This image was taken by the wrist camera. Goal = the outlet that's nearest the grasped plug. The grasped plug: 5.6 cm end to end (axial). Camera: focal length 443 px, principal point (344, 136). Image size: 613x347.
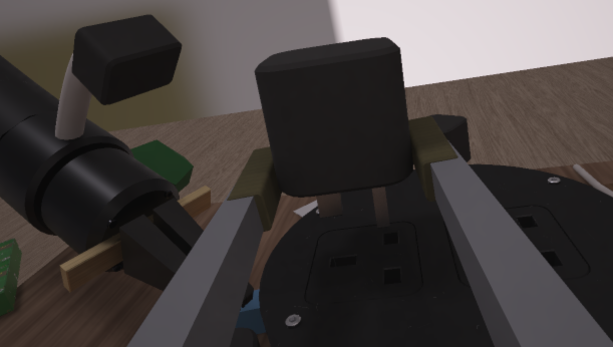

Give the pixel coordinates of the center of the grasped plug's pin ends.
(353, 211)

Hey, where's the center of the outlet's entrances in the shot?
(364, 258)

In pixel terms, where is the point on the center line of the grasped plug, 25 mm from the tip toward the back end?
(342, 143)

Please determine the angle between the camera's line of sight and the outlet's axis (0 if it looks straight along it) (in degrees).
56

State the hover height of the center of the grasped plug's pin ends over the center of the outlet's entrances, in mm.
16.3

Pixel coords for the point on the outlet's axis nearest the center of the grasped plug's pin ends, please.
(356, 217)

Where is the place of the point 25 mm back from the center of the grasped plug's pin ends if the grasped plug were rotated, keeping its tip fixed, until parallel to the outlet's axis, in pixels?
(339, 144)

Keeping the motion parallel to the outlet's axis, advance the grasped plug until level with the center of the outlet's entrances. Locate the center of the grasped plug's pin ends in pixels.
(361, 251)

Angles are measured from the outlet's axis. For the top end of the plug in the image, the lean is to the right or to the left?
right

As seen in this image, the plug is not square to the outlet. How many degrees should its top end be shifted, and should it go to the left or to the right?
2 degrees, to the left

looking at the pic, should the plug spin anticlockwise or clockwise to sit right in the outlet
clockwise

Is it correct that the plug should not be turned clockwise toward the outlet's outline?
No

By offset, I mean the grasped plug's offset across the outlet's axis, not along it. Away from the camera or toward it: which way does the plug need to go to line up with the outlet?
toward

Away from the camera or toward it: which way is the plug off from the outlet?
away

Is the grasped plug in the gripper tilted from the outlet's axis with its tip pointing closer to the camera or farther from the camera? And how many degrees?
2 degrees closer

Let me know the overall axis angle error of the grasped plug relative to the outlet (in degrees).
3
